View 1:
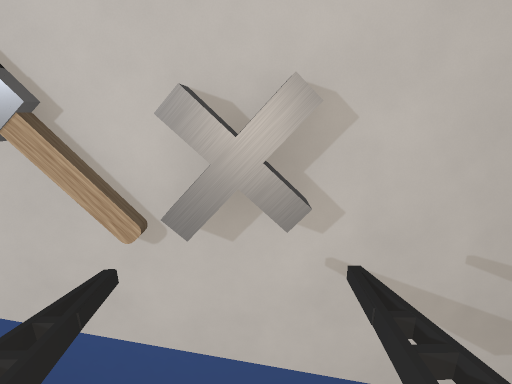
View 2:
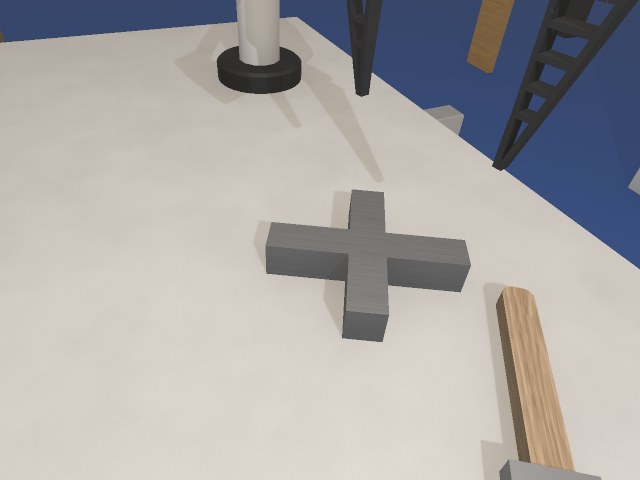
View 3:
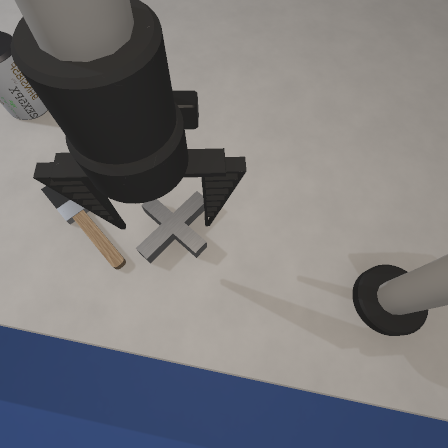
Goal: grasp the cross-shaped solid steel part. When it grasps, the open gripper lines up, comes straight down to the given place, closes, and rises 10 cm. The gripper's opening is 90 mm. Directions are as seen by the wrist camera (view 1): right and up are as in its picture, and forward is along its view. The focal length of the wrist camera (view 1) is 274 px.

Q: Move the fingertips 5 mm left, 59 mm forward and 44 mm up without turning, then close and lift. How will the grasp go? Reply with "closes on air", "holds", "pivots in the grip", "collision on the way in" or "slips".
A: holds
